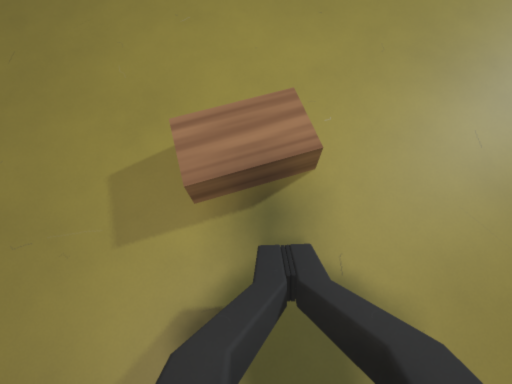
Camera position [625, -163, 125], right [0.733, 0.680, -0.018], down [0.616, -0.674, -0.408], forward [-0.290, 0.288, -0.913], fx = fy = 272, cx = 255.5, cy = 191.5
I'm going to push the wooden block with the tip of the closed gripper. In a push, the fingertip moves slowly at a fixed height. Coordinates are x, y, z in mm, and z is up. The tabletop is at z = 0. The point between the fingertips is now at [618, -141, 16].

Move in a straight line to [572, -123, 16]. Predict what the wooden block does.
It slides, and turns clockwise by about 15° (seen from above).
